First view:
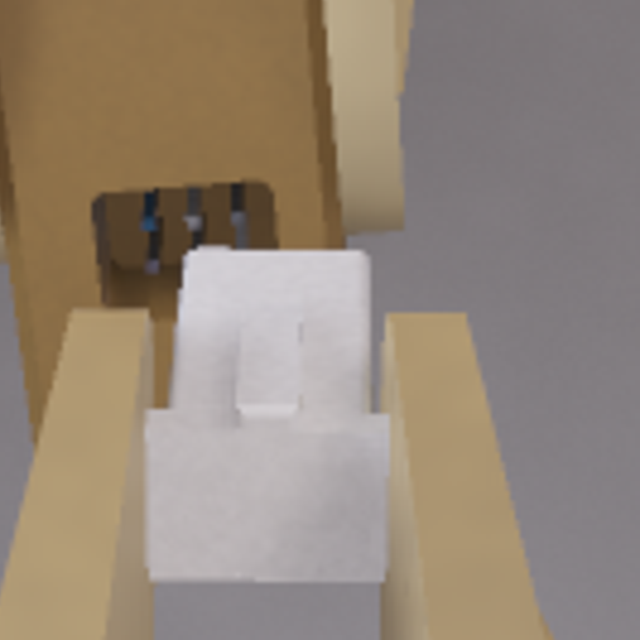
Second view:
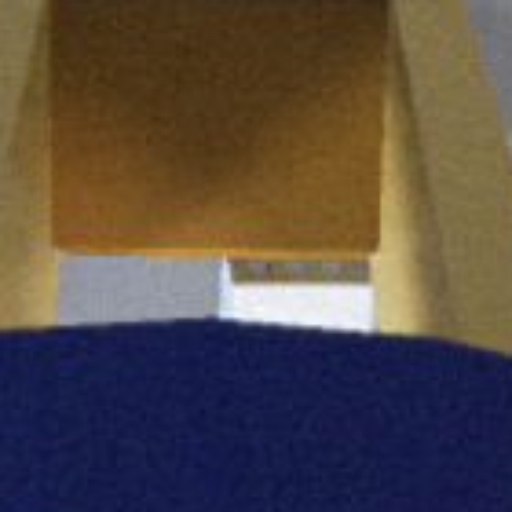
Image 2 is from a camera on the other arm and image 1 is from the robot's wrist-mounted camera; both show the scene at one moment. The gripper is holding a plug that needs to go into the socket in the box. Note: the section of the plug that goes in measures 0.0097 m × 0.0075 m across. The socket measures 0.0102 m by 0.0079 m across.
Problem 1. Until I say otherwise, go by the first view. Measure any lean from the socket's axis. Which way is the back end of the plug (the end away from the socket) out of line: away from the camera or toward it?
Away from the camera

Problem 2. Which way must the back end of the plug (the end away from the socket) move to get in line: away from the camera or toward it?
Toward it

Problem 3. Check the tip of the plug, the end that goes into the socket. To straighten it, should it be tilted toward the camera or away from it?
Away from it

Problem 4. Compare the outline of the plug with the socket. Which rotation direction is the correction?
Counterclockwise

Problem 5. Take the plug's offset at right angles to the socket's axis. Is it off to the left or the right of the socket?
right
